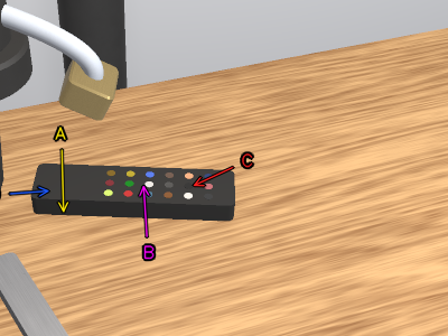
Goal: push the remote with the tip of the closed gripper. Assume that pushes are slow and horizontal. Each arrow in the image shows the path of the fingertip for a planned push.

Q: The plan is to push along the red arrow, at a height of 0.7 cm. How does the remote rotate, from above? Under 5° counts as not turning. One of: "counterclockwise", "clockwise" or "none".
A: clockwise
